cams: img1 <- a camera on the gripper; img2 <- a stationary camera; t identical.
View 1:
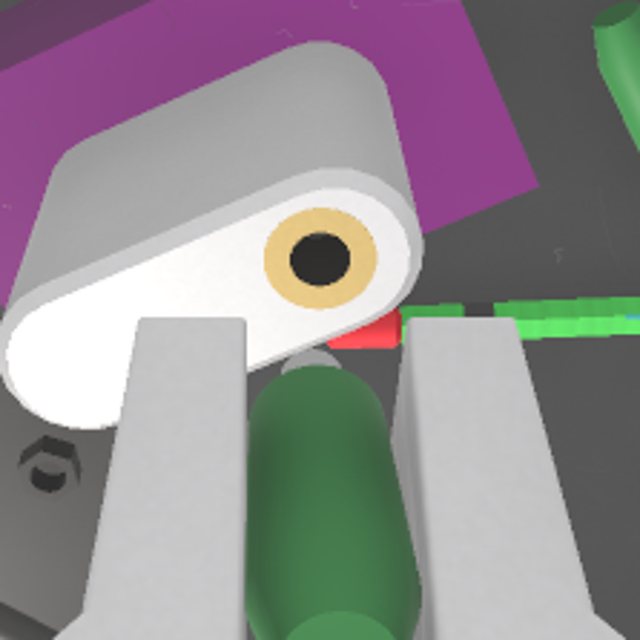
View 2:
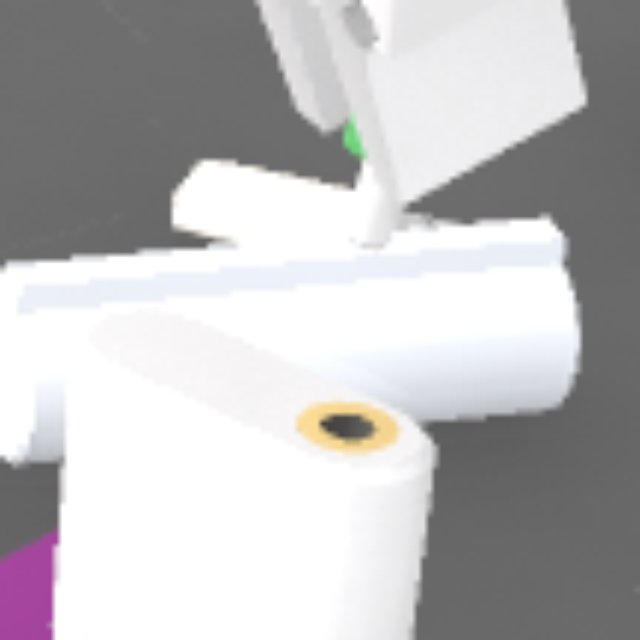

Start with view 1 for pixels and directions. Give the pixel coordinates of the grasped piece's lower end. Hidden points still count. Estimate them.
(311, 375)
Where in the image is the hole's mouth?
(320, 259)
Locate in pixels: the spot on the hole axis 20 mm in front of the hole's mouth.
(329, 365)
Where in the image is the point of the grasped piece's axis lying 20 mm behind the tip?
(322, 483)
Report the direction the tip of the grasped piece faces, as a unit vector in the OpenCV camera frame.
[0.00, -0.26, 0.97]
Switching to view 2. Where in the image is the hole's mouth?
(348, 427)
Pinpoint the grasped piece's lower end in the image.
(366, 242)
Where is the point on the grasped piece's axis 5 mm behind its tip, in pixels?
(378, 201)
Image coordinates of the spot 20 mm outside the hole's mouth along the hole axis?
(366, 269)
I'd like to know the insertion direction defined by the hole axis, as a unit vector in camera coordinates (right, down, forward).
[-0.07, 0.83, 0.55]
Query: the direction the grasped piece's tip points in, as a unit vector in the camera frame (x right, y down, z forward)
[-0.23, 0.85, 0.48]
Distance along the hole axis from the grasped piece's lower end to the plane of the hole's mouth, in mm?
22 mm
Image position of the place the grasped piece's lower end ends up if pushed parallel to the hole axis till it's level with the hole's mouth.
(345, 419)
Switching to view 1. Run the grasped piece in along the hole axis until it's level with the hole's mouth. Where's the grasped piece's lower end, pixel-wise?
(304, 255)
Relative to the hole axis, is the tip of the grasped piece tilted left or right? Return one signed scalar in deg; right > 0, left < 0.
-0.9
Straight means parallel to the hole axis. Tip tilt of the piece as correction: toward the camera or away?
As correction, the tip should be tilted 10.1° toward the camera.
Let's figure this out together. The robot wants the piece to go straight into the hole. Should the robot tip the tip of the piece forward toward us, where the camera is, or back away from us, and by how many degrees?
Forward toward us, 10.1 degrees.
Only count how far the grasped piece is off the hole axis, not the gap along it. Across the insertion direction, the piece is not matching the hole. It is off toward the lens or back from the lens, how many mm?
Toward the lens, 1 mm.
